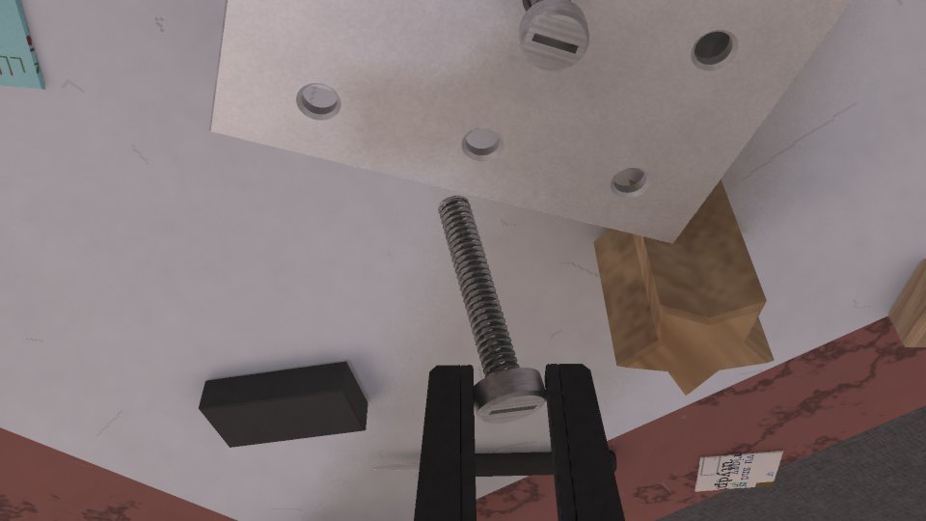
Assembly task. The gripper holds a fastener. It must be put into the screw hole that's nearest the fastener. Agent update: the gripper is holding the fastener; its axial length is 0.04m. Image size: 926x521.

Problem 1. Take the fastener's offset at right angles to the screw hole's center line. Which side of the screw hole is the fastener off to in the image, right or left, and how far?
Left, 6.1 mm
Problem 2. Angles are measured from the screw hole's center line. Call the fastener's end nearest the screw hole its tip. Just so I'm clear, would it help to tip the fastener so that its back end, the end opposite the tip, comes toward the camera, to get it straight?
Yes
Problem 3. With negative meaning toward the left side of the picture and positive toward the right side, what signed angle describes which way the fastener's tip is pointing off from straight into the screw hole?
-13°
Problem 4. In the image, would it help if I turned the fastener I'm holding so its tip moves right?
Yes
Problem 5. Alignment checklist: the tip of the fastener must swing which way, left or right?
right
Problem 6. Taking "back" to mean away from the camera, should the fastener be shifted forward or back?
back
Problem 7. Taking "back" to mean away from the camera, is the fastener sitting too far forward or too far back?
too far forward
